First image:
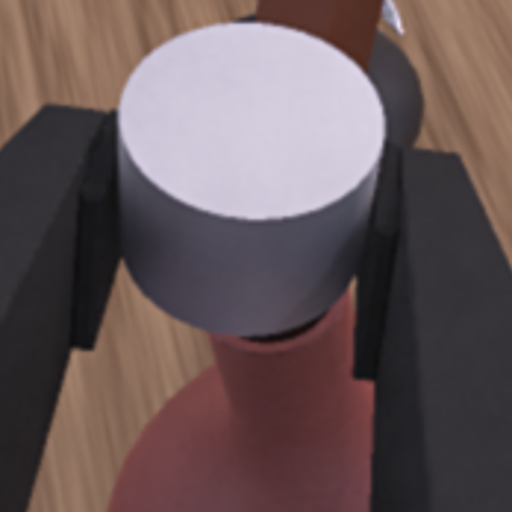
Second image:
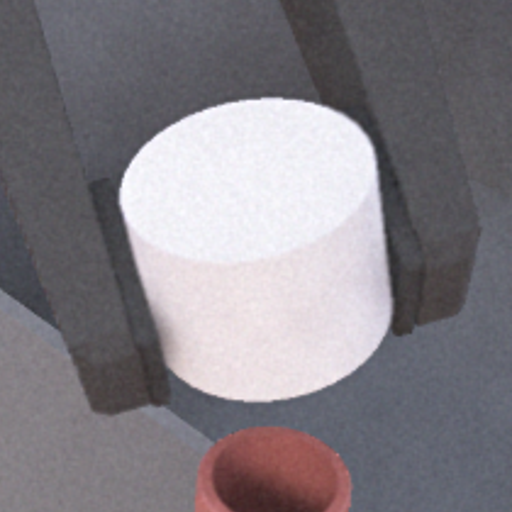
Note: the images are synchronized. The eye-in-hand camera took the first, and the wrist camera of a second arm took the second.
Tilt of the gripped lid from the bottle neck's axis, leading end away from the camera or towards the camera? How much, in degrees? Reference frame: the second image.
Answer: 3° away
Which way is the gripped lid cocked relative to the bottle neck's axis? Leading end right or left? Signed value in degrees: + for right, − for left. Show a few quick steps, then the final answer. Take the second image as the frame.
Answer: Leading end at (272, 317)
10 mm back along its center line: (254, 219)
If it were straight, that would be at (283, 215)
The difference has a component of 28.7 px left
At about 13.58 px/mm, that's 28.7 / 13.58 = 2.1 mm
Its top leans asin(2.1 / 10) = 12° that way, so its leading end points right
Answer: 12
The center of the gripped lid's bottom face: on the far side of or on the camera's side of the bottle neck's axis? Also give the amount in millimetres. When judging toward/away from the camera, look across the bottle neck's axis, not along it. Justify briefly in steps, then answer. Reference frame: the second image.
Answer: The second image: leading end at (272, 317), bottle neck at (274, 479)
The first image: leading end at (242, 238), bottle neck at (274, 293)
Let g be the gap along the axis, d the offset away from the second image's camera, and s the offset to the right in the second image
s ≈ -1.6 mm
In the second image it looks 12.5 mm out along the axis: 0.69 g + 0.73 d + 0.01 s = 12.5
In the first image it looks 4.7 mm out along the axis: 0.63 g - 0.63 d + 0.46 s = 4.7
Solving: g = 13.2 mm, d = 4.6 mm
Answer: 4.6 mm to the far side
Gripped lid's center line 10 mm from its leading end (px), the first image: (250, 153)
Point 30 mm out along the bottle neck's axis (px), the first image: (212, 36)
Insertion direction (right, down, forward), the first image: [0.07, 0.68, 0.73]
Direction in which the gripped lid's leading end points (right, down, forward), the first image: [-0.15, 0.65, 0.74]
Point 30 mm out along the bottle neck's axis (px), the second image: (310, 180)
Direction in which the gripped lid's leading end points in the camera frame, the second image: [0.18, 0.70, 0.69]
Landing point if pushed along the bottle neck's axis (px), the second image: (259, 437)
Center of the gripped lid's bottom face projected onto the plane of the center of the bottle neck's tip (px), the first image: (268, 340)
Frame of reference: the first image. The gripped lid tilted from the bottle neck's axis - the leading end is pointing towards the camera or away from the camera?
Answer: Away
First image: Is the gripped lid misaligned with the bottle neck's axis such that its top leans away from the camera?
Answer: No
